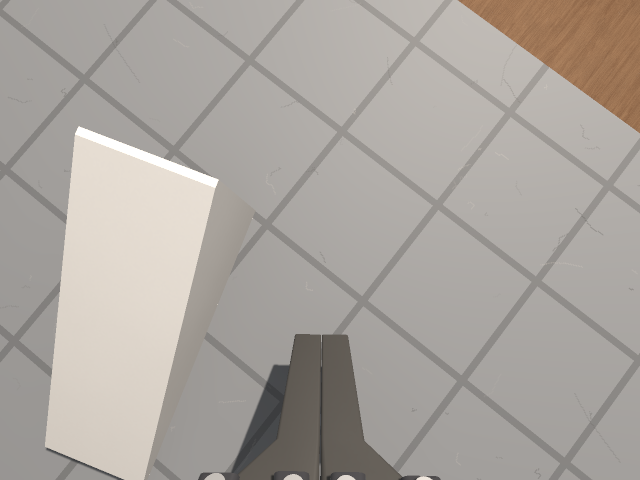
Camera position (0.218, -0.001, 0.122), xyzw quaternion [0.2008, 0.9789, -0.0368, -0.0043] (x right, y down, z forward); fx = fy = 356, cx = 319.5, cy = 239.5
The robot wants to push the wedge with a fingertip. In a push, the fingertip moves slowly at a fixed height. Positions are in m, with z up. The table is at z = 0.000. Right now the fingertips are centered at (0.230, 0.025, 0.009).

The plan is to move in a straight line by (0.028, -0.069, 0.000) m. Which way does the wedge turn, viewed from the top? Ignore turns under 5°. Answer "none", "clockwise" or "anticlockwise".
anticlockwise
